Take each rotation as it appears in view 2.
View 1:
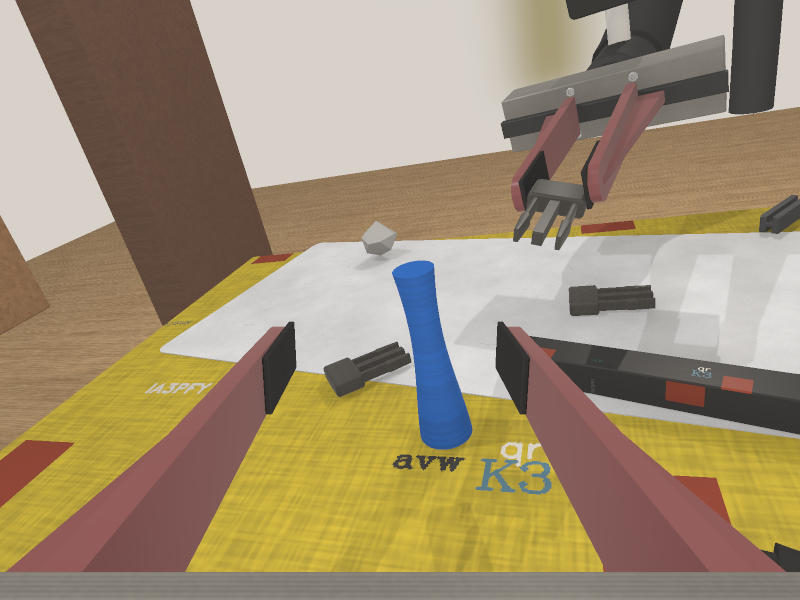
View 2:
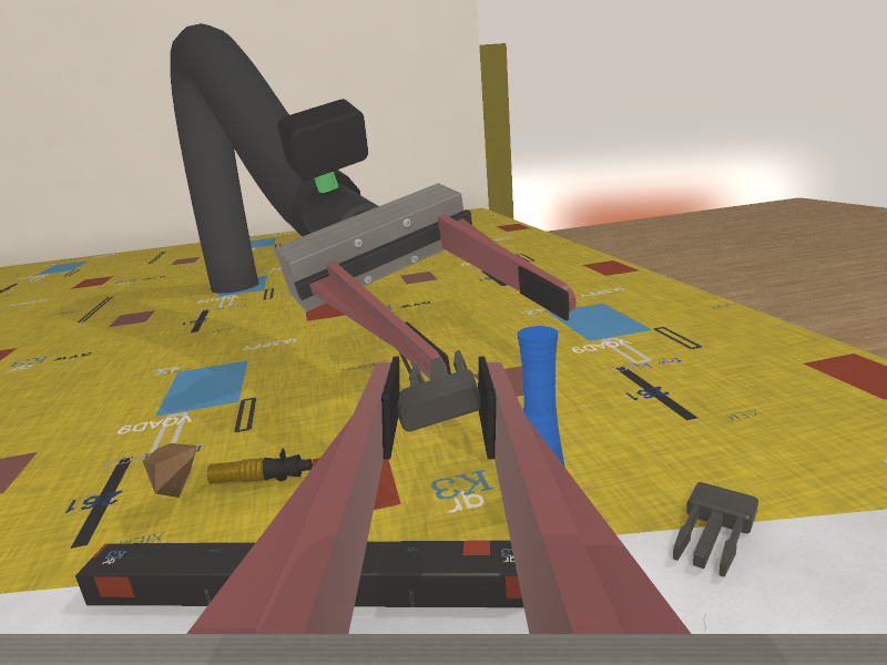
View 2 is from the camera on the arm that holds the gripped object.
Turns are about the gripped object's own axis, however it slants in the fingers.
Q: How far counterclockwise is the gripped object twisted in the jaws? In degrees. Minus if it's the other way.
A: 18
